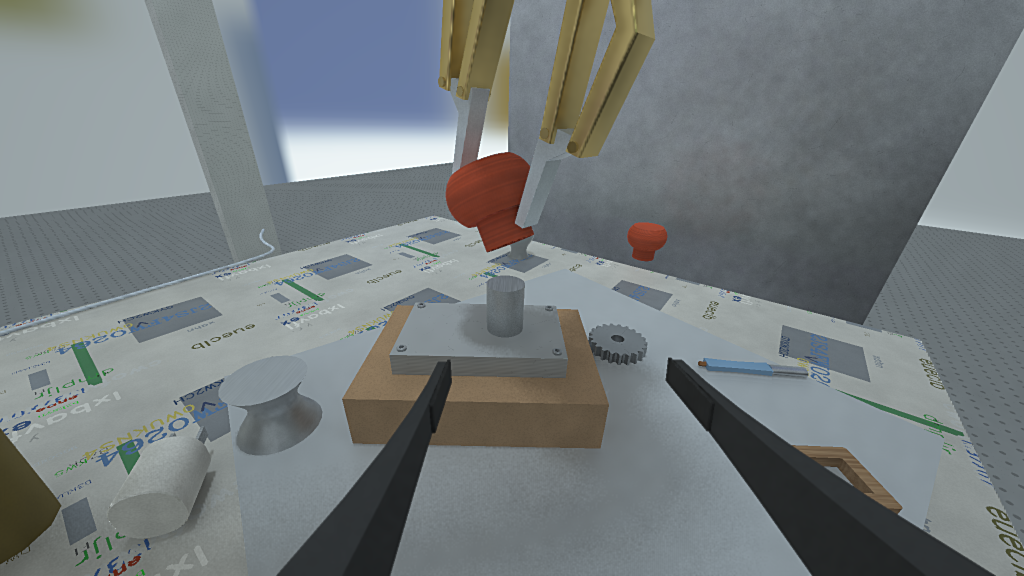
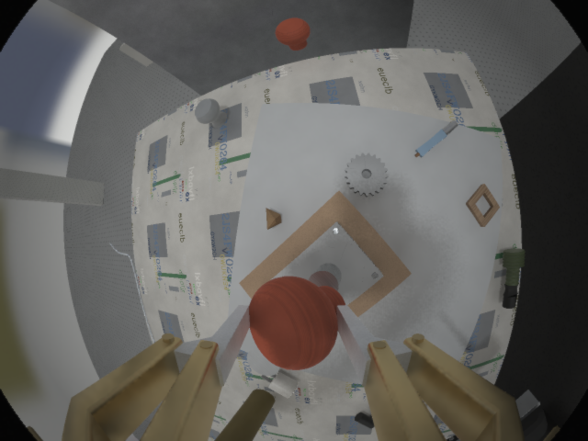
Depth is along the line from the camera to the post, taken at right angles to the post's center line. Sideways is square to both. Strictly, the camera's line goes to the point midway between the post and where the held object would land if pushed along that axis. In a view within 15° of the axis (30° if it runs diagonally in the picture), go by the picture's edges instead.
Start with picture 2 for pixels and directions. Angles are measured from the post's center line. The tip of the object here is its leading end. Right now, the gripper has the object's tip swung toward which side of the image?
Right
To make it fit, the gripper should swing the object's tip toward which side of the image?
Left
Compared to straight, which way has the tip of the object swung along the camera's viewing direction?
Toward the camera
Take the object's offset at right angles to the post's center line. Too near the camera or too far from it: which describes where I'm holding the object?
Too far from it.
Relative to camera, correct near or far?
Near
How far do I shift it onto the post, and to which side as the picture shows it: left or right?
9 mm to the left
